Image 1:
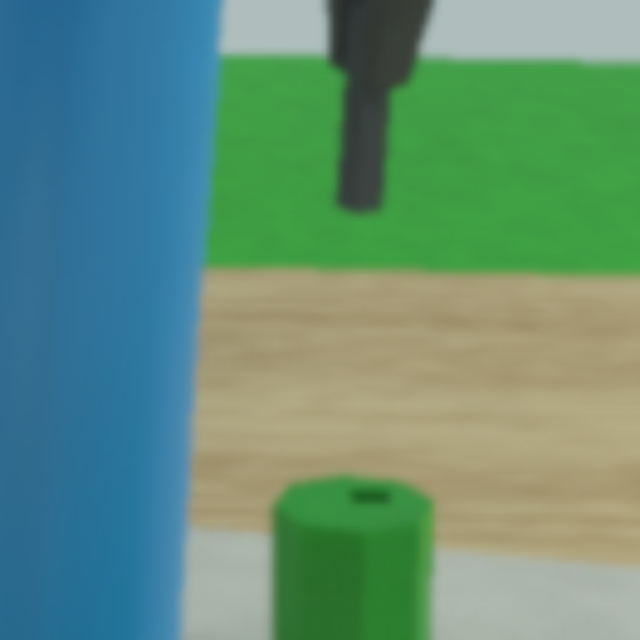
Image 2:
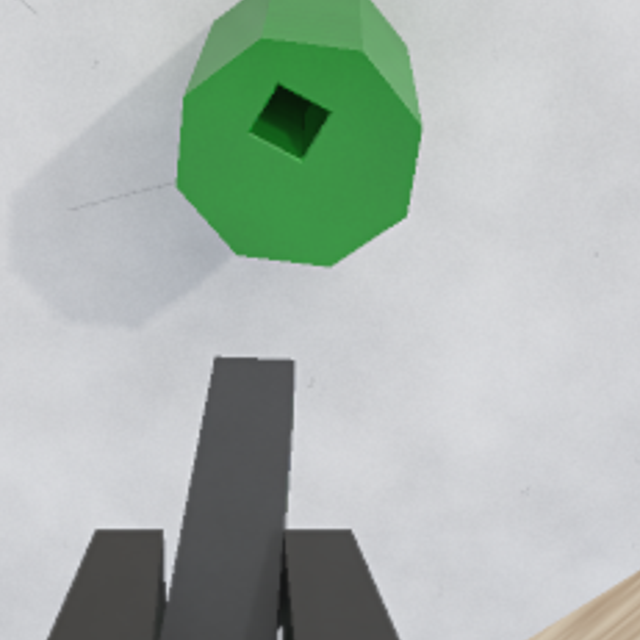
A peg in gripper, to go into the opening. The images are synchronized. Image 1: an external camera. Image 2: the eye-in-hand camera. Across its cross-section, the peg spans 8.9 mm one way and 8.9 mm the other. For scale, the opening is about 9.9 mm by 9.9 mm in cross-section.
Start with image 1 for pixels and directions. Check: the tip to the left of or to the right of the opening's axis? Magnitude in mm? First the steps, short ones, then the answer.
Tip at (359, 210), opening at (369, 496)
Gap along the axis ≈ 78.0 mm
Pushed straight in, it lands at (352, 498)
Its miss has a component of 17.1 px to the left
Scale that way ≈ 3.81 px/mm
Offset = 17.1 / 3.81 = 4.5 mm
Answer: left, 4.5 mm
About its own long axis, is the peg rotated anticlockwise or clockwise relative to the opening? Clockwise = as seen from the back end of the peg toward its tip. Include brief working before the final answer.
Across its tip, its midline runs from (346, 211) to (371, 209)
Matched to the opening, that would run from (344, 209) to (373, 210)
So it's rolled about 28° anticlockwise
Answer: anticlockwise
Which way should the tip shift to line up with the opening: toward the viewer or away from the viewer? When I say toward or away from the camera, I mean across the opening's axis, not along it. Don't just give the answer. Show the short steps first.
Image 1: tip at (359, 210), opening at (369, 496)
Image 2: tip at (254, 390), opening at (289, 123)
Let g be the gap along the axis, d the offset away from image 1's camera, and s the offset to the right in image 1
s ≈ -4.5 mm
In image 1 it looks 72.4 mm out along the axis: 0.94 g + 0.35 d = 72.4
In image 2 it looks -0.2 mm across the axis (right is positive): -0.87 d + 0.5 s = -0.2
Solving: g = 77.9 mm, d = -2.4 mm
Answer: away
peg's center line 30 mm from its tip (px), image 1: (367, 94)
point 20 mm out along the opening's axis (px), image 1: (371, 424)
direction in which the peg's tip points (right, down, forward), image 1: [-0.06, 0.97, 0.22]
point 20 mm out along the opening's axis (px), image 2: (284, 165)
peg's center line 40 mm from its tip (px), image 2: (226, 616)
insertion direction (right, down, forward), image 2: [0.09, -0.62, 0.78]
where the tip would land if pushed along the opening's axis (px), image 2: (285, 150)
